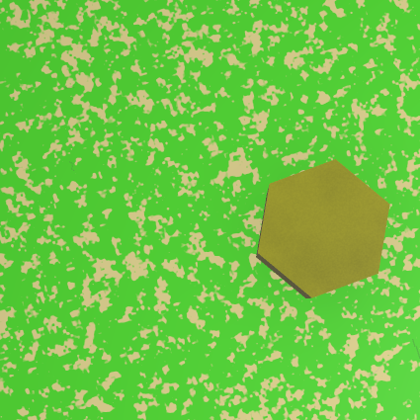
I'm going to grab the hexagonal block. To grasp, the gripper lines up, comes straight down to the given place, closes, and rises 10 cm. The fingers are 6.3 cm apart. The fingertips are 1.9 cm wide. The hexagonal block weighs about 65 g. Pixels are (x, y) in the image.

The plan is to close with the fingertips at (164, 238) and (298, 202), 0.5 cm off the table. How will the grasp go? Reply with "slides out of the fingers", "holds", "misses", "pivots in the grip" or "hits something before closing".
hits something before closing
